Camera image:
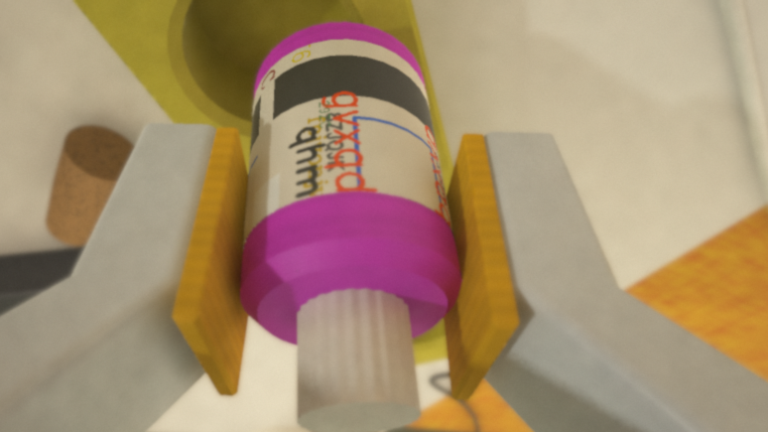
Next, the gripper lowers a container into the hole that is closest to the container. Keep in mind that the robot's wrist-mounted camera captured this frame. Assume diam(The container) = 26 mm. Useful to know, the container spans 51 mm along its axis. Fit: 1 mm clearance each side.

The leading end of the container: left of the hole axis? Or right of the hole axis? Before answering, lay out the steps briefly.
Leading end at [339, 92], hole at [272, 62]
Gap along the axis ≈ 6.3 mm
Pushed straight in, it lands at [337, 68]
Its miss has a component of 64.7 px right
Scale that way ≈ 6.18 px/mm
Offset = 64.7 / 6.18 = 10.5 mm
=> right
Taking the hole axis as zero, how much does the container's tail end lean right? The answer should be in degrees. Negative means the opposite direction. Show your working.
Leading end at [339, 92]
50 mm back along its center line: [358, 412]
If it were straight, that would be at [373, 401]
The difference has a component of 12.9 px left
At about 9.75 px/mm, that's 12.9 / 9.75 = 1.3 mm
Its tail end leans asin(1.3 / 50) = 1° that way, so its leading end points right
=> -1
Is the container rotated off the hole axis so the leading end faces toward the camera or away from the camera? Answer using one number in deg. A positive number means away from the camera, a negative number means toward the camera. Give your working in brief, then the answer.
If it were straight, the container would be seen about 36° from end-on
It's seen about 39° from end-on
Its tail end leans 39 - 36 = 3° away from the camera, so its leading end points toward the camera
=> -3
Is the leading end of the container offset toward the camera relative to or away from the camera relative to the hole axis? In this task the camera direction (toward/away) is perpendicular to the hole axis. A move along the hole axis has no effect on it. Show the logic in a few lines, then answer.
Leading end at [339, 92], hole at [272, 62]
Gap along the axis ≈ 6.3 mm
Pushed straight in, it lands at [337, 68]
Its miss has a component of 7.0 px away from the camera
Scale that way ≈ 5.6 px/mm
Offset = 7.0 / 5.6 = 1.2 mm
=> away
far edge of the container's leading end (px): [338, 143]
